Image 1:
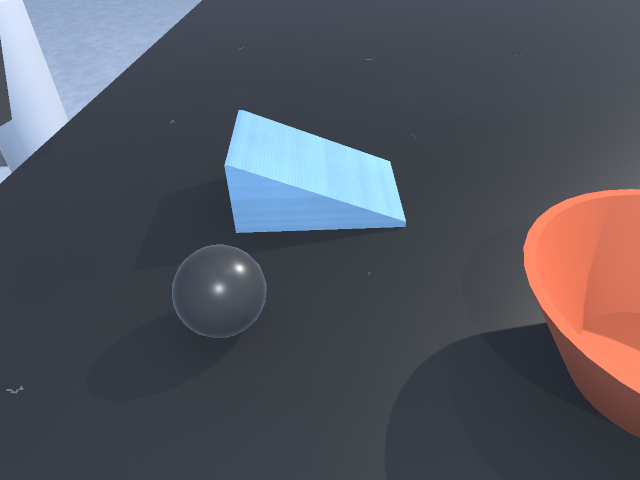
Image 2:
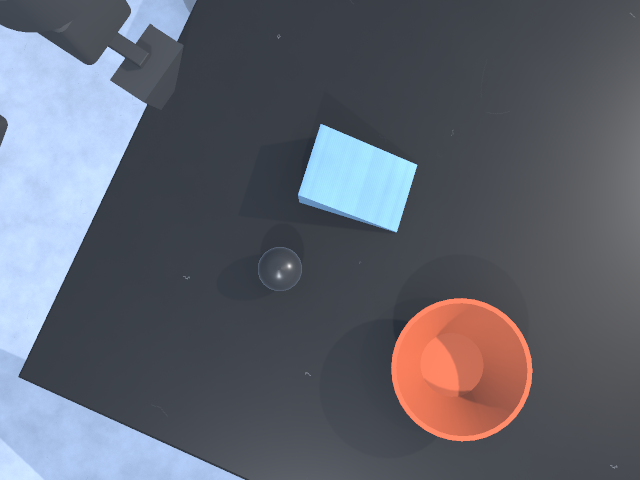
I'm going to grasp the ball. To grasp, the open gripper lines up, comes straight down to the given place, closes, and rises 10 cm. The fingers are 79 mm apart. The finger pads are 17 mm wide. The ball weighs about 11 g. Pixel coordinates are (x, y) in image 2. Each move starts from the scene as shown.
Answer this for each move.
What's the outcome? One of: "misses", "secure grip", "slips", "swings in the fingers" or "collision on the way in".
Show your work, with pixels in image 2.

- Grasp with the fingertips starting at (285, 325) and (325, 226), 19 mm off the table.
Way in: clear.
The fingers overlap it by 9 mm from their tips.
They meet a corner or a slope.
That's too steep for friction to hold.
Answer: slips

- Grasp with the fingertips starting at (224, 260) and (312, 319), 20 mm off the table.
Way in: clear.
The fingers overlap it by 10 mm from their tips.
They meet a corner or a slope.
That's too steep for friction to hold.
Answer: slips

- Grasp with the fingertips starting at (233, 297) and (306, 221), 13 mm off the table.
Way in: clear.
The fingers overlap it by 20 mm from their tips.
Width at the pads: 32 mm
Once gripped, the pads press on it about 10° from head-on.
Weight: about 11 g
Center of mass: (280, 269), 10 mm horizontally from the middle of where it's gripped
The pads can hold that.
Answer: secure grip
